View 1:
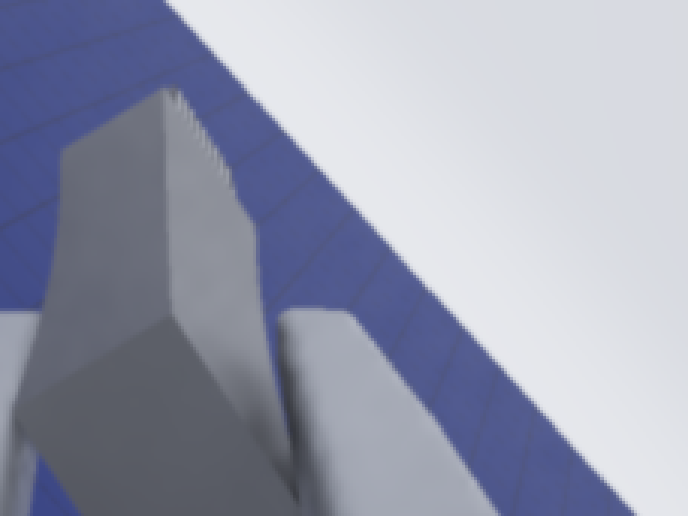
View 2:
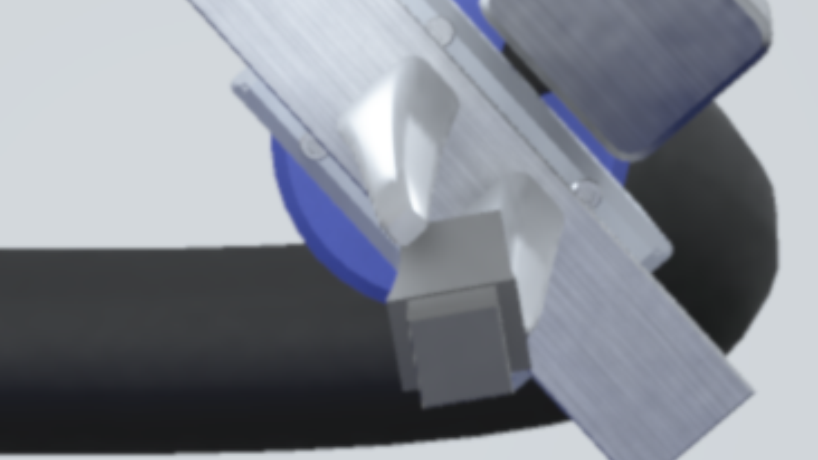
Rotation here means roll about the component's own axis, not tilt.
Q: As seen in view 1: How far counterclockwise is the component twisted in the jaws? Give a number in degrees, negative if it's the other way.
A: +32
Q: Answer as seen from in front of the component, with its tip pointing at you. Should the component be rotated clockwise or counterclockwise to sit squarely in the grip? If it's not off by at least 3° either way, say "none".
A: counterclockwise
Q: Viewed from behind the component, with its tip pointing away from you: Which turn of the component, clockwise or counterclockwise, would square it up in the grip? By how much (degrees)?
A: 32° clockwise
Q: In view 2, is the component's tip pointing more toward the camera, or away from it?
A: toward
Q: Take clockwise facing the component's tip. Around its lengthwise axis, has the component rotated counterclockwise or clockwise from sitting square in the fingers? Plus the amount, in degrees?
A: 32° clockwise
